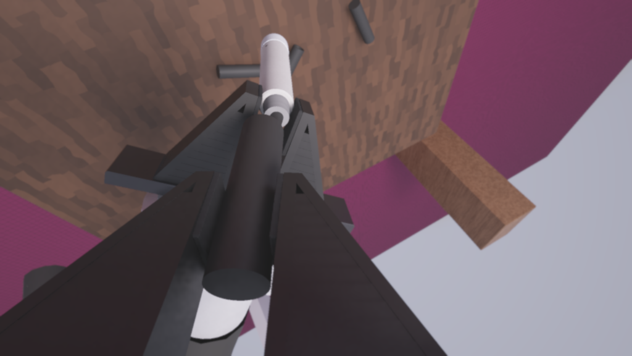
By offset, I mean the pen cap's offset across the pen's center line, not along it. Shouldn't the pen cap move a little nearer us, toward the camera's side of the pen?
No
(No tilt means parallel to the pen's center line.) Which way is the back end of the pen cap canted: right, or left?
It's canted left.
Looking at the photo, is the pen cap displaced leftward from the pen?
Yes
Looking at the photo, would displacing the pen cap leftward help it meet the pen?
No
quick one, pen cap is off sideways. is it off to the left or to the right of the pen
to the left
